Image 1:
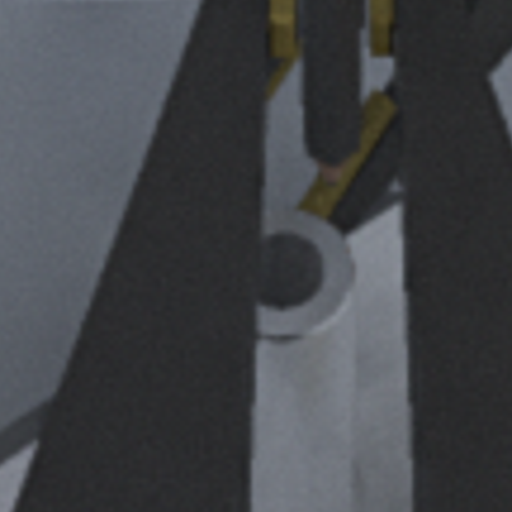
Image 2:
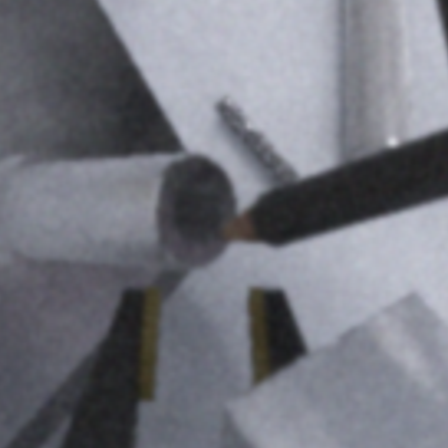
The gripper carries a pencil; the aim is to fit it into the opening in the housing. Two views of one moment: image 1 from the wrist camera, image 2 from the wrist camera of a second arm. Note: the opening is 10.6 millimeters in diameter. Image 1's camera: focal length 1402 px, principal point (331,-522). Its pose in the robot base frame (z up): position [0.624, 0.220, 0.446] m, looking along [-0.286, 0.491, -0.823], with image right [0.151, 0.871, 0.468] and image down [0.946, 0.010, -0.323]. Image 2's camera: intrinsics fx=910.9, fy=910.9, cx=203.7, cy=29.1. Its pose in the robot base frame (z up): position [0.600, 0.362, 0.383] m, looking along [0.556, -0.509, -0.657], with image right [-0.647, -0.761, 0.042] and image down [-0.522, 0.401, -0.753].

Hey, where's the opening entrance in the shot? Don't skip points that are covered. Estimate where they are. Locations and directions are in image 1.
(283,270)

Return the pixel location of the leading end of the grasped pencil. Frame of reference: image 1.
(331,184)

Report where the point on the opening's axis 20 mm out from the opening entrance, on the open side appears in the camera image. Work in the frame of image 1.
(280,149)

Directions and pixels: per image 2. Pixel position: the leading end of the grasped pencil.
(216,237)

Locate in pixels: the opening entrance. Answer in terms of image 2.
(198,210)

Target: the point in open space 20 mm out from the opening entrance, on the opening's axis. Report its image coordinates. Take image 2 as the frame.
(292,210)

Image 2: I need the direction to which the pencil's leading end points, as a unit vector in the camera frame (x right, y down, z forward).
[-0.64, 0.36, 0.67]

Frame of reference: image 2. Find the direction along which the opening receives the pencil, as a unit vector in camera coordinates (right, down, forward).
[-0.67, 0.14, 0.73]

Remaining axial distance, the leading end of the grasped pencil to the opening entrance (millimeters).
10 mm

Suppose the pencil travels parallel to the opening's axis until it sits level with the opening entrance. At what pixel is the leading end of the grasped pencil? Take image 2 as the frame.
(169,236)

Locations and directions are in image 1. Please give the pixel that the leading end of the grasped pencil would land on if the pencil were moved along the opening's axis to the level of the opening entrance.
(331,245)

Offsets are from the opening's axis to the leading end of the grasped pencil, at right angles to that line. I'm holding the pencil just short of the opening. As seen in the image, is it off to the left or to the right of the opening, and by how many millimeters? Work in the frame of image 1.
To the right, 6 mm

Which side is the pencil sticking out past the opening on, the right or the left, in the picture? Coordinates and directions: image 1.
right

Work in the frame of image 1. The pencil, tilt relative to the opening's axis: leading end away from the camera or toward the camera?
away

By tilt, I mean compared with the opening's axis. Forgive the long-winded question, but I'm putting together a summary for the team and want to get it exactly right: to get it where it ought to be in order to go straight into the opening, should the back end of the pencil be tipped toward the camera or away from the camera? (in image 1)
Away

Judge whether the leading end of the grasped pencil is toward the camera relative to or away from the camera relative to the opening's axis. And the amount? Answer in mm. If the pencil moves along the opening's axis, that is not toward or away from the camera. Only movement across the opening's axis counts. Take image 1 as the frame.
away, 3 mm

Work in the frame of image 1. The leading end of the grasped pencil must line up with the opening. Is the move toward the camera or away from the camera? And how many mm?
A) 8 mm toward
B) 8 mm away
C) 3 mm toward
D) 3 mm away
C

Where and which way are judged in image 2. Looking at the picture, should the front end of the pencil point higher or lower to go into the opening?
higher

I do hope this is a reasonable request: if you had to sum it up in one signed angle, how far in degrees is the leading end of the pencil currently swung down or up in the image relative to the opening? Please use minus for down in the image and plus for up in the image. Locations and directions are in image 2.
-13°
